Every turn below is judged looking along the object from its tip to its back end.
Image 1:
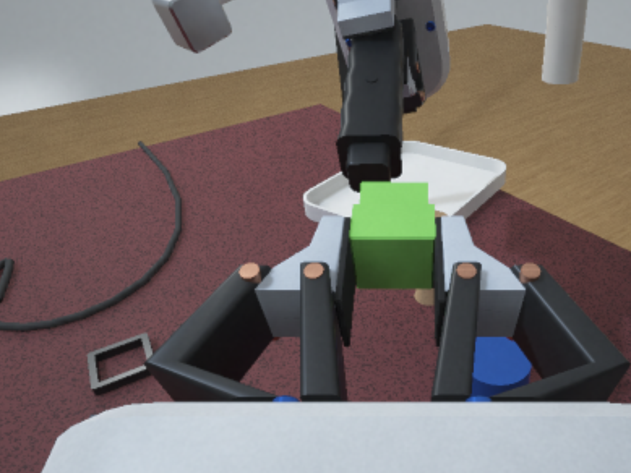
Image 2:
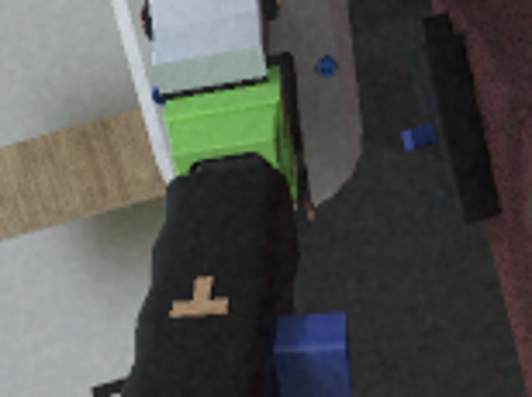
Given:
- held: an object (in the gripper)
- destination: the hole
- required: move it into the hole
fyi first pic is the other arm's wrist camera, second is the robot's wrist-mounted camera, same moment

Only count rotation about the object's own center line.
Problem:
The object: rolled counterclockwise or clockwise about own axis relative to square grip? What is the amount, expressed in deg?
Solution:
10° clockwise
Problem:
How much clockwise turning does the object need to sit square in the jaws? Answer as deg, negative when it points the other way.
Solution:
-10
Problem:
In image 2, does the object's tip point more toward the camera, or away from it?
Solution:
Away
